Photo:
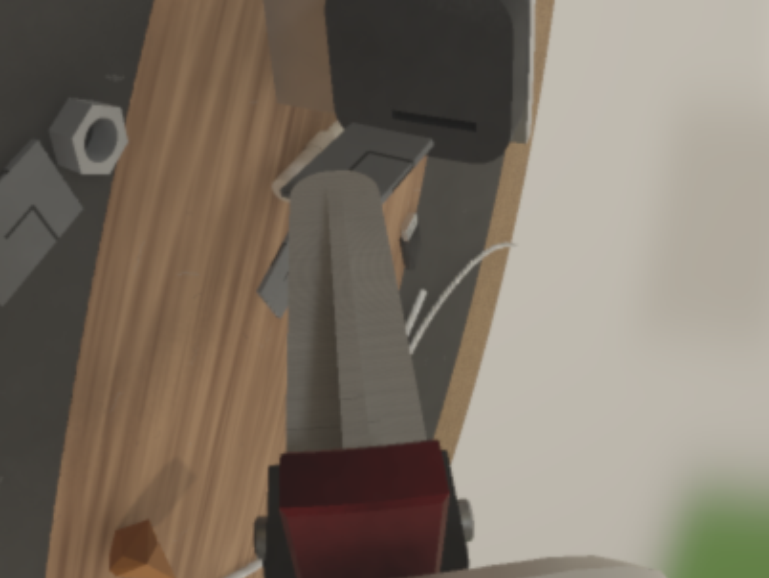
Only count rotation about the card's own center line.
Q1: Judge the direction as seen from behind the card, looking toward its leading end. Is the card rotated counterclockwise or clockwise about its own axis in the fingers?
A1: Counterclockwise

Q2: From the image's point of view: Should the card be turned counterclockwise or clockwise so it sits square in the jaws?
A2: Clockwise

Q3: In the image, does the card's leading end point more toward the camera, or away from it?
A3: Away
